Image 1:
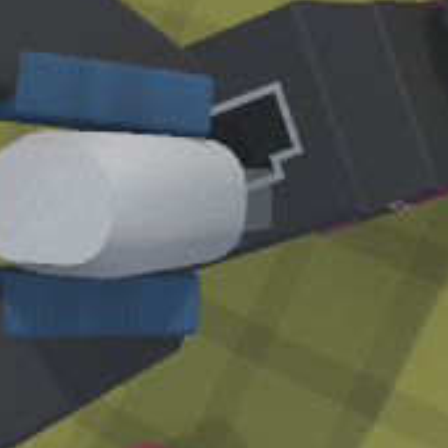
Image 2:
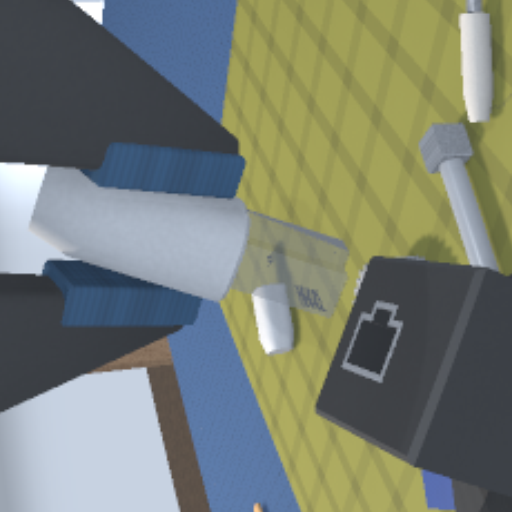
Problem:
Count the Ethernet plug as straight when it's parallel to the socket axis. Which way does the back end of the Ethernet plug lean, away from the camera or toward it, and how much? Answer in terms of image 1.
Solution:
Toward the camera, 5 degrees.
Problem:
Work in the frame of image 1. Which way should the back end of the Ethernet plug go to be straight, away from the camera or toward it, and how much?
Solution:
Away from the camera, 5 degrees.
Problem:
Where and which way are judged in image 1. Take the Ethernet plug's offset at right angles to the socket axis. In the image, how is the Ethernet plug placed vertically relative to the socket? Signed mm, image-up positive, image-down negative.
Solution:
-6 mm
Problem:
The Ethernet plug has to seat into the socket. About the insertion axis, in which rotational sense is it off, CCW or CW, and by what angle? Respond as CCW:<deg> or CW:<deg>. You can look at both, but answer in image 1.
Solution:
CW:20
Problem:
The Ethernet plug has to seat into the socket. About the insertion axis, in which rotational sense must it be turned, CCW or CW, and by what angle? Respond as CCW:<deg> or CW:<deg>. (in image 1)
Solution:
CCW:20
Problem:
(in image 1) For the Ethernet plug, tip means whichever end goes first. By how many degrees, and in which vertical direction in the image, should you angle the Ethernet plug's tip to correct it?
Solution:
5° up
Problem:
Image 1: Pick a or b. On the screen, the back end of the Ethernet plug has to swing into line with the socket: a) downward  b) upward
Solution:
a
